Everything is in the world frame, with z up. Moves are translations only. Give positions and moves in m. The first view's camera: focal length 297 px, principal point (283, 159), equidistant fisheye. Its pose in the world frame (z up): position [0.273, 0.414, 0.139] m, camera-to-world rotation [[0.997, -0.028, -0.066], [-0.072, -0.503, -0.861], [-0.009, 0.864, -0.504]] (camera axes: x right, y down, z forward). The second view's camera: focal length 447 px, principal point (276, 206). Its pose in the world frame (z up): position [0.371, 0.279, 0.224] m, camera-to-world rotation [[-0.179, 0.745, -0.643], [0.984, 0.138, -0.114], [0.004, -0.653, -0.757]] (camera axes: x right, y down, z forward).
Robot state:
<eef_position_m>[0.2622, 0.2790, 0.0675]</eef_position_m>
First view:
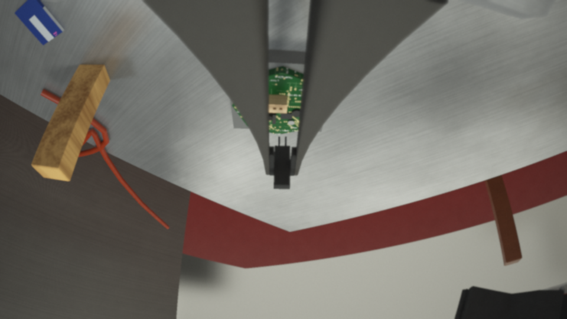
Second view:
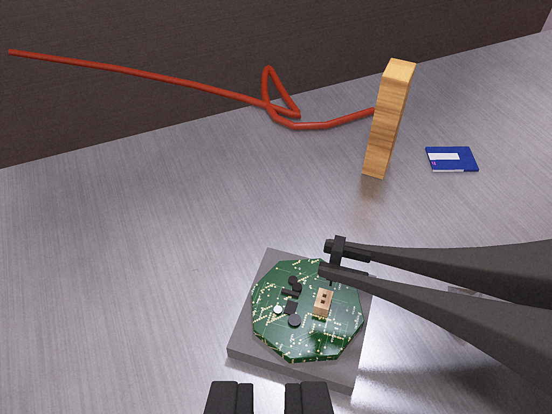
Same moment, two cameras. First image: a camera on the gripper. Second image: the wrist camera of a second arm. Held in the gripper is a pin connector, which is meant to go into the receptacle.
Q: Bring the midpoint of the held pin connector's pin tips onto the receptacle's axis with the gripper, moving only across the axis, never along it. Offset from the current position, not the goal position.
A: [-0.0032, -0.0019, 0.0000]
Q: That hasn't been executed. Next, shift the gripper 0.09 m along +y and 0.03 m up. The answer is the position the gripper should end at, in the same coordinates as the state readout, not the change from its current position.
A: [0.2622, 0.3690, 0.0975]
